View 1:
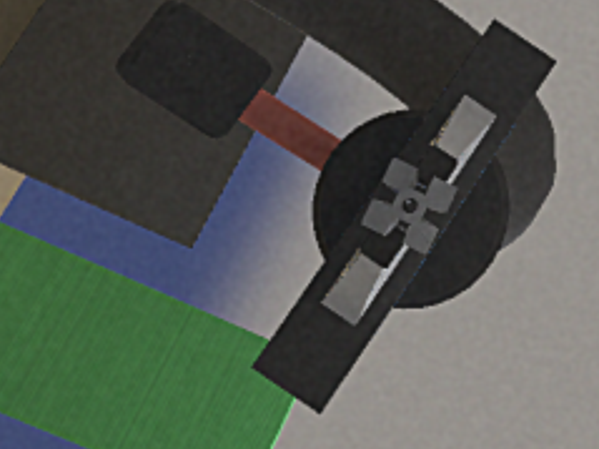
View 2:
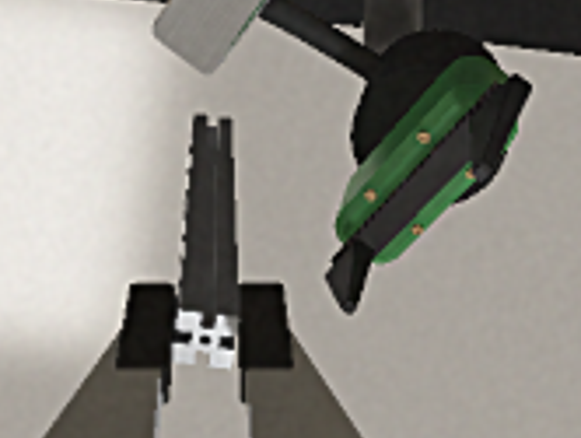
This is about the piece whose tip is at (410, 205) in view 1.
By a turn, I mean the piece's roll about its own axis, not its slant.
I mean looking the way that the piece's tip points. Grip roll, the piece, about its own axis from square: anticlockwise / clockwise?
clockwise

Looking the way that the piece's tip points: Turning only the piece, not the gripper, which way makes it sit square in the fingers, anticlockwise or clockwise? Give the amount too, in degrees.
anticlockwise, 9°

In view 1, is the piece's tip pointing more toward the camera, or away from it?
toward

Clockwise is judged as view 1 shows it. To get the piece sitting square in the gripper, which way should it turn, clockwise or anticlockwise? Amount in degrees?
clockwise, 9°
